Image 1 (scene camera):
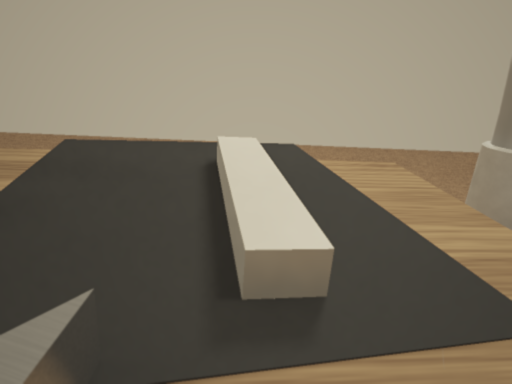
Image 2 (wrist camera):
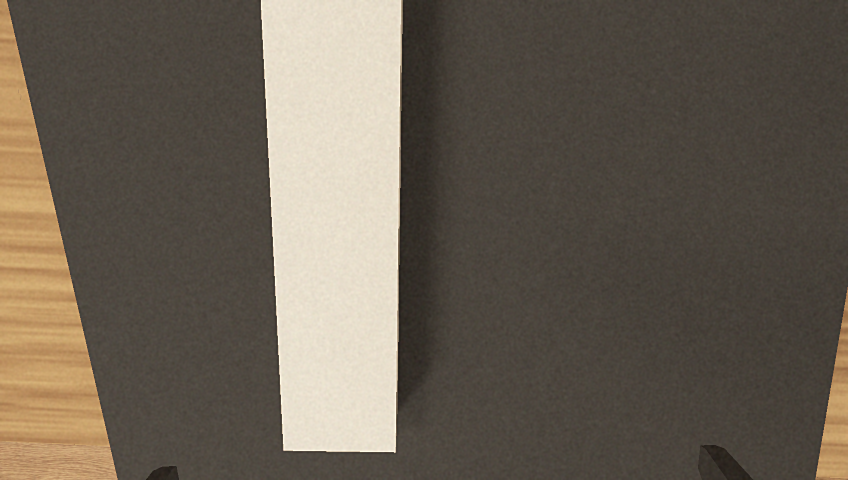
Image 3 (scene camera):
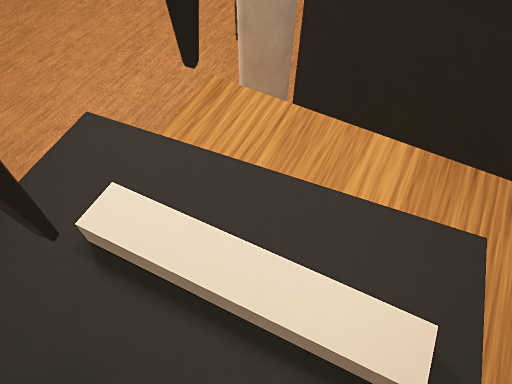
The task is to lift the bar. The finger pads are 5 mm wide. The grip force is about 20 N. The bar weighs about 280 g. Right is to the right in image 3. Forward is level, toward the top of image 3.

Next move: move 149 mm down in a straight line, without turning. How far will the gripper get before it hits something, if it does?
All the way
